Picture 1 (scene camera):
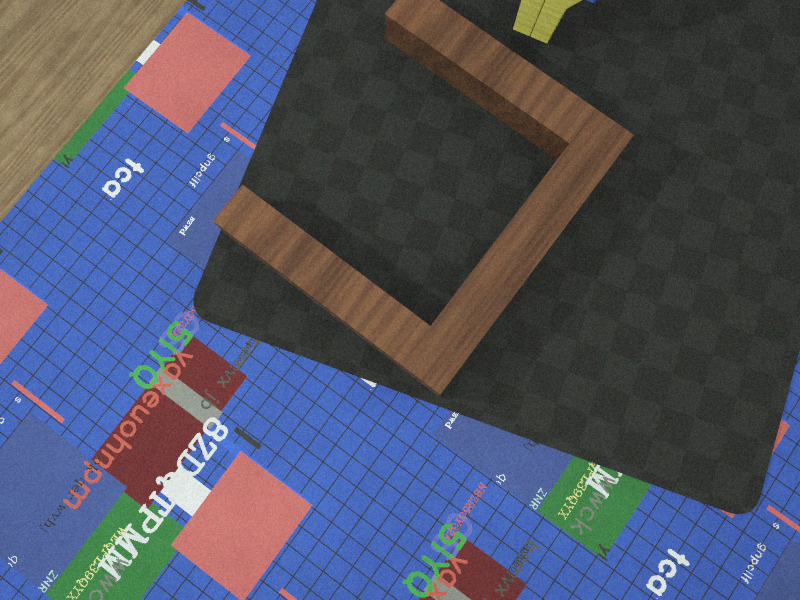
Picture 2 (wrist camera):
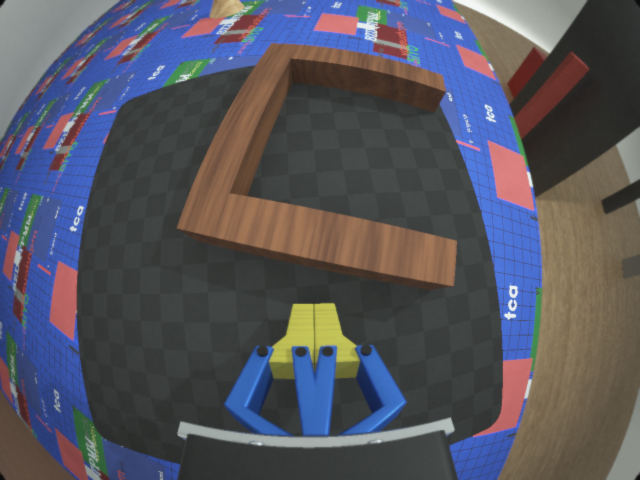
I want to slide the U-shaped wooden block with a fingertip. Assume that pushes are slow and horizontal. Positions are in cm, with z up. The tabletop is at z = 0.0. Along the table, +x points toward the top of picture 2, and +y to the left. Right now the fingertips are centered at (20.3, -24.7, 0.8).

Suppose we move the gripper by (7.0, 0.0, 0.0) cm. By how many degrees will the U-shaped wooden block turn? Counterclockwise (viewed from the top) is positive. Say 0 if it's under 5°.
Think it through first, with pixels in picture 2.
The push goes from (313, 313) to (314, 184).
In picture 2, it goes mostly up.
The center of mass is at (312, 128).
The push's line passes through the center of mass.
Pushing up, through the center of mass, slides it with almost no turn.
Answer: 0
